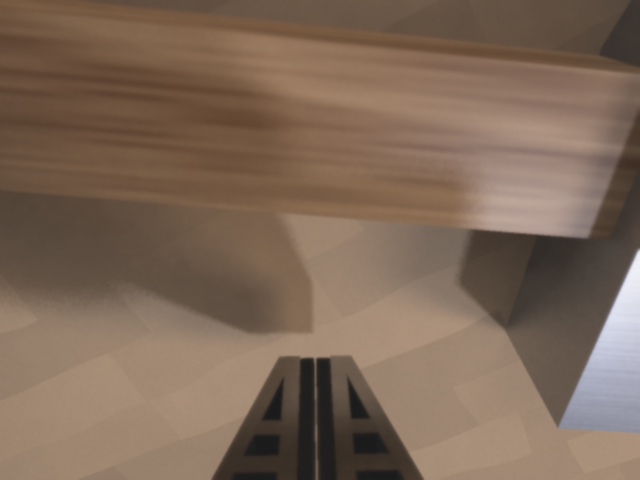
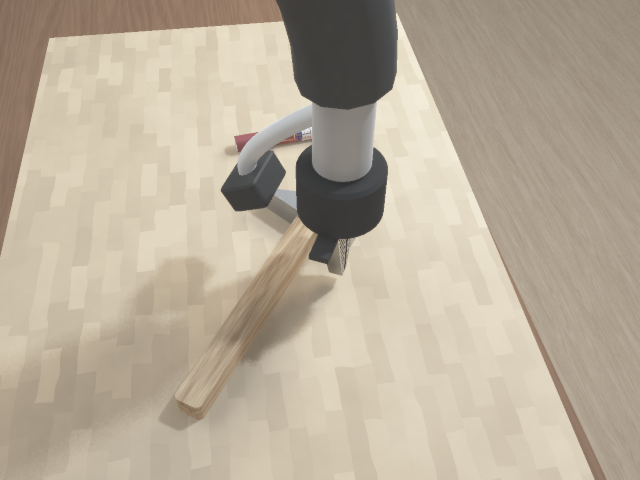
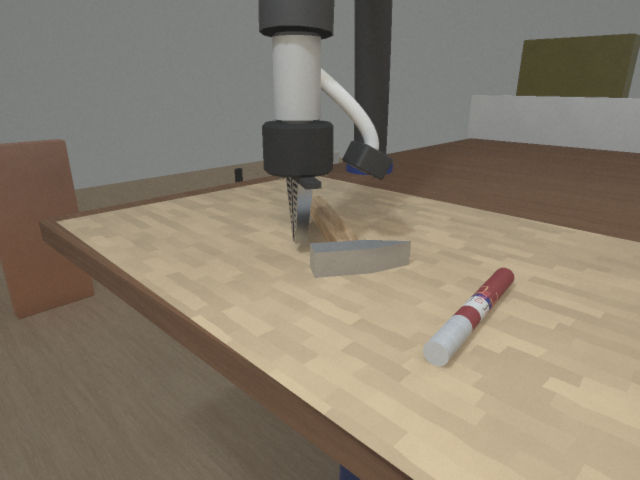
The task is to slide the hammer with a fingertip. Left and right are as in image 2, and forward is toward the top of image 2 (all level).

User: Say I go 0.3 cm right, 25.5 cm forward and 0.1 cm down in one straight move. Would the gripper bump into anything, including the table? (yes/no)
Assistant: yes
